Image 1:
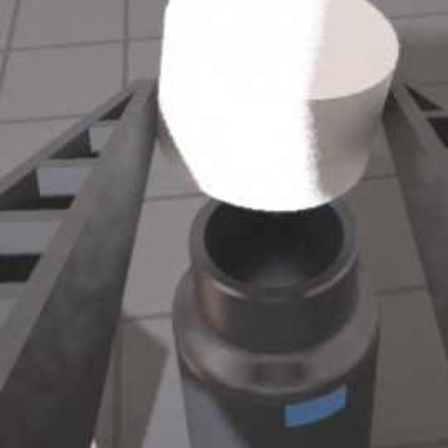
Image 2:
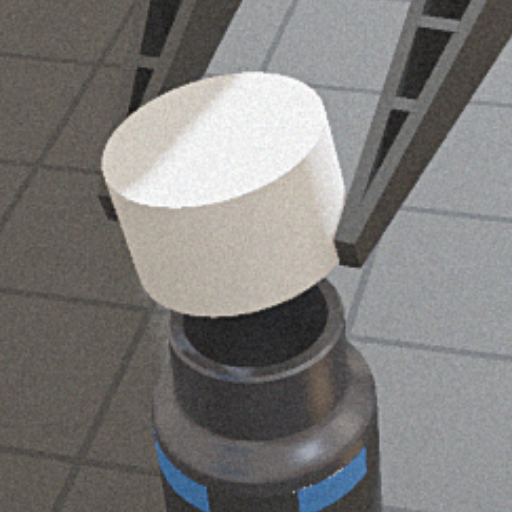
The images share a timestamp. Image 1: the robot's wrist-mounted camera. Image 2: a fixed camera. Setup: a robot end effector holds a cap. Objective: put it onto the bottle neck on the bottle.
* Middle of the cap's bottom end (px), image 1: (263, 135)
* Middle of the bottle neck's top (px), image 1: (273, 232)
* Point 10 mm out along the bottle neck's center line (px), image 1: (272, 196)
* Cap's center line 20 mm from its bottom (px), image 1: (279, 46)
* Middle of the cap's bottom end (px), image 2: (245, 244)
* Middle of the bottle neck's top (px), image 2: (255, 315)
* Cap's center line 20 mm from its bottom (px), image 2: (218, 155)
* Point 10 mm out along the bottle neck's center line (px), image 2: (251, 276)
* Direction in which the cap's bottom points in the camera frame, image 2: [0.21, 0.83, 0.52]
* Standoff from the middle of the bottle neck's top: 21.7 mm
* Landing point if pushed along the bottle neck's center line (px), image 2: (254, 331)
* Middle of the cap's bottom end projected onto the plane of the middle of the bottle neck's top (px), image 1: (266, 218)

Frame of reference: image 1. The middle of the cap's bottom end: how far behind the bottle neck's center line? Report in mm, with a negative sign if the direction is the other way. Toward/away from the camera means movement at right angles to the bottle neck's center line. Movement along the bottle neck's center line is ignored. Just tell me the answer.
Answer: 4.2

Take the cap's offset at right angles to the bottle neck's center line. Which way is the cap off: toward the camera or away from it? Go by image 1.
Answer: Away from the camera, 4.2 mm.

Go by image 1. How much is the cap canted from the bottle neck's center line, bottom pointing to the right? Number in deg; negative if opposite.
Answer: -10

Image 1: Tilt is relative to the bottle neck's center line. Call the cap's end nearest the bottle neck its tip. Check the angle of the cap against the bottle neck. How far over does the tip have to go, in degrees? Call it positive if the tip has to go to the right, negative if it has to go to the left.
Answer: +10°

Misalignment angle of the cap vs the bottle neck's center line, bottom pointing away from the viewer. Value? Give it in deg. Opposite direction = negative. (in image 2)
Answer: -4

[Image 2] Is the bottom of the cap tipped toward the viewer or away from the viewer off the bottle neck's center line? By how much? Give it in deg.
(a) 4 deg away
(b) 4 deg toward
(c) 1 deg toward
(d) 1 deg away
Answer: b

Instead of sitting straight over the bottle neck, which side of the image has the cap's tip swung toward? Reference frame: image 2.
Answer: Right
